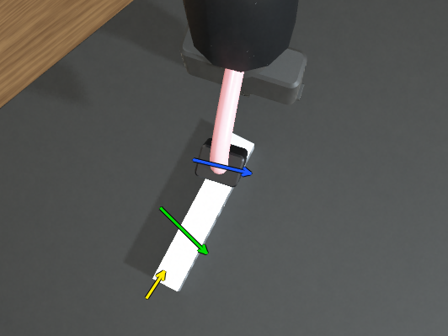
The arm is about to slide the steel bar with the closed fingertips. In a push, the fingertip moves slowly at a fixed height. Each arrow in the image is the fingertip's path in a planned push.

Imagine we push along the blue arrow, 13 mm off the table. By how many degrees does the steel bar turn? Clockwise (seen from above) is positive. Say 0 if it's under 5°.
25
